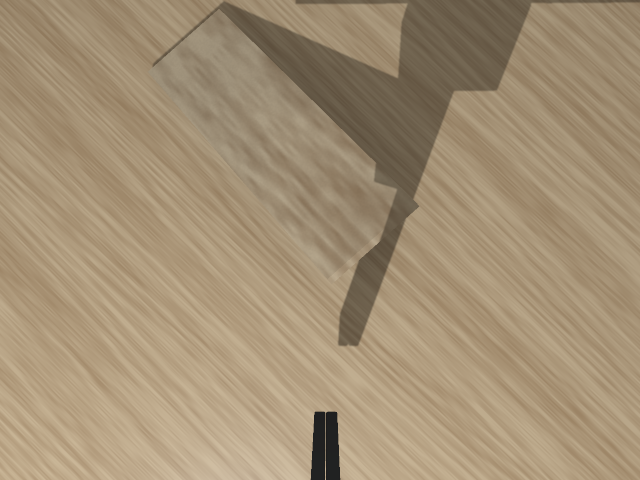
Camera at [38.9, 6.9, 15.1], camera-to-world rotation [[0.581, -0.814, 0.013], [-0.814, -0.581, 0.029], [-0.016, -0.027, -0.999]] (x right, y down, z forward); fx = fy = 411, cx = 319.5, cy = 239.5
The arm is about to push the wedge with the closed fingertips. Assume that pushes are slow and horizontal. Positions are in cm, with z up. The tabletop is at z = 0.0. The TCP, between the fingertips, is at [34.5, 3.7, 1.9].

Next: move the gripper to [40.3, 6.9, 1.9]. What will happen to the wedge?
It slides, and turns counterclockwise by about 15° (seen from above).

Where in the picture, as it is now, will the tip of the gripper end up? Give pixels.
[351, 214]

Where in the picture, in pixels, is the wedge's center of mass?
[298, 166]

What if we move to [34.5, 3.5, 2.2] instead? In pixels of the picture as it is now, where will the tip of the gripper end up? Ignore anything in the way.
[331, 432]

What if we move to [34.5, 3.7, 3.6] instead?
[325, 449]
